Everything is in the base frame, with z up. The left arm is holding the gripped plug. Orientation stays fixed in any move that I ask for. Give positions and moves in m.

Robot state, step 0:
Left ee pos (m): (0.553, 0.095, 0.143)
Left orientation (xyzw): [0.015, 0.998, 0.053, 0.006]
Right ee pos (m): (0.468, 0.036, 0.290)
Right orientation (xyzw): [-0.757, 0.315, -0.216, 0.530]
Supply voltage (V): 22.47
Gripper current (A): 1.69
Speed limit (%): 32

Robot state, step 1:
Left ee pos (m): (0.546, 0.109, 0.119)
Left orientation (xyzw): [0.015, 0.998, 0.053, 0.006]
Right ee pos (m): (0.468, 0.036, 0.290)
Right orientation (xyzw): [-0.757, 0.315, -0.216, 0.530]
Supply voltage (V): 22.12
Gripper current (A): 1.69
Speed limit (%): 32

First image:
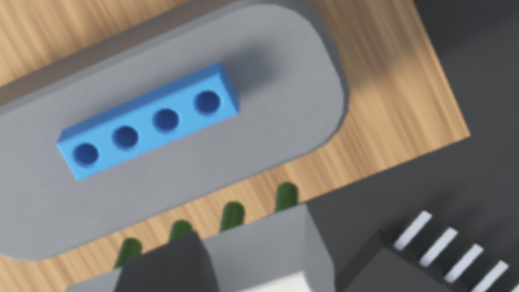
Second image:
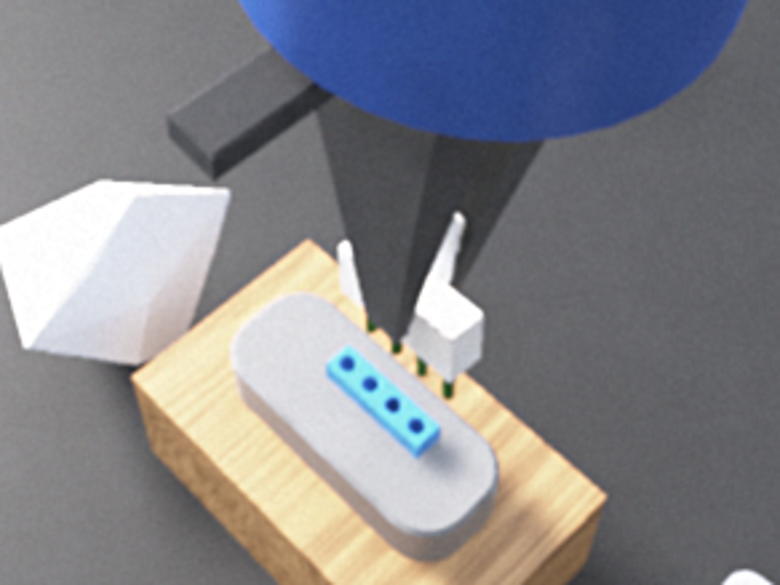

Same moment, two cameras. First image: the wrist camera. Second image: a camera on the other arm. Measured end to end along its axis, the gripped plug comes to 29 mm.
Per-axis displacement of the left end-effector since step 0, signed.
(-0.007, 0.014, -0.024)
